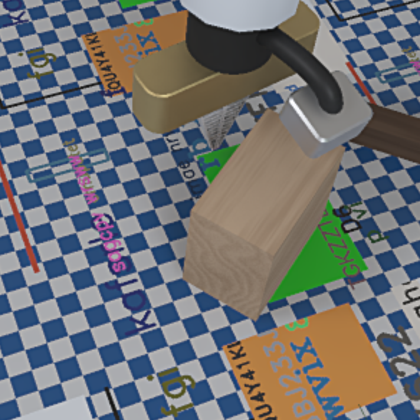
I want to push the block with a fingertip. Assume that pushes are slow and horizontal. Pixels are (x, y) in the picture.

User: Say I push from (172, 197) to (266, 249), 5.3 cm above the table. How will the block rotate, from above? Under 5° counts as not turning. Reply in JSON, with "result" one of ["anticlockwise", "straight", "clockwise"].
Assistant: {"result": "anticlockwise"}

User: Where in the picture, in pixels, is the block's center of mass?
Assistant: (261, 215)

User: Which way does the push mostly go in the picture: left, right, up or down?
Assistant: right
